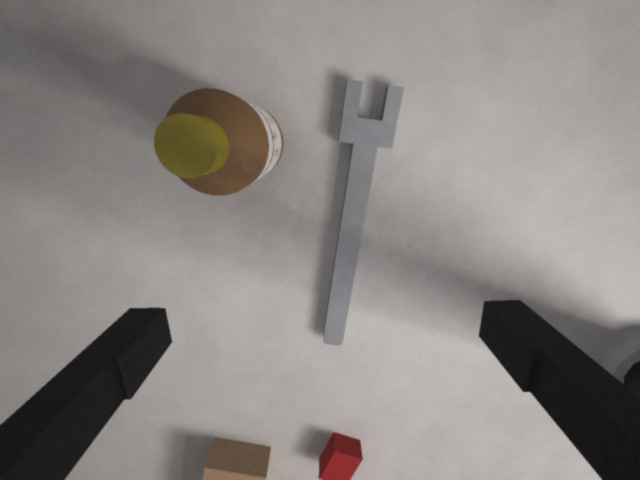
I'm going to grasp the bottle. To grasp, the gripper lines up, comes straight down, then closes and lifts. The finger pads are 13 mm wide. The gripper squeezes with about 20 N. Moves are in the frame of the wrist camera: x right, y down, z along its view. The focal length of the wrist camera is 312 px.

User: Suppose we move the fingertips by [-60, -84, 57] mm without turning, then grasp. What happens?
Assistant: It's held firmly, and lifts cleanly.

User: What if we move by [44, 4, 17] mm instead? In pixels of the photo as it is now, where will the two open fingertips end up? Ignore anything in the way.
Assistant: [307, 322] and [575, 317]

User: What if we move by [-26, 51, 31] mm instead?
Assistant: [143, 425] and [381, 421]

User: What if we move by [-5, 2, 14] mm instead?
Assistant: [175, 318] and [448, 313]

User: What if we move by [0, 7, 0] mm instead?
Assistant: [169, 346] and [480, 340]
